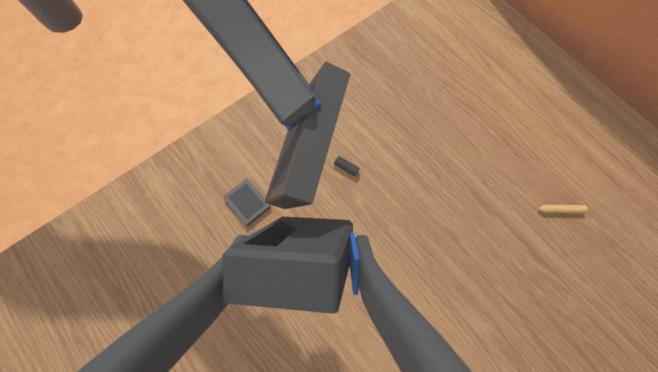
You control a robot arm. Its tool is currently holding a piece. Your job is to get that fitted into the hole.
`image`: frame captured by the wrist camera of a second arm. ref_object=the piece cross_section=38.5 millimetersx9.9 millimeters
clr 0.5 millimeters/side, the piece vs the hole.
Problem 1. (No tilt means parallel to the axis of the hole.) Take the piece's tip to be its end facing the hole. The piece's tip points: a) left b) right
a
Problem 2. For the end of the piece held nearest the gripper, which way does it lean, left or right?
right
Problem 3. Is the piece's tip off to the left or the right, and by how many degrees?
The left, 16°
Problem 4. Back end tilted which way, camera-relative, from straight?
Away from the camera.
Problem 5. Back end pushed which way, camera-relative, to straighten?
Toward the camera.
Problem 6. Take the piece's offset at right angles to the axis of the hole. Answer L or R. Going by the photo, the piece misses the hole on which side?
R
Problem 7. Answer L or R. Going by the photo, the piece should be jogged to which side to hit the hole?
L
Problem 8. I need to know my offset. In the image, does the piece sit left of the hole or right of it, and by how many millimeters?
Right of it, 1.9 mm
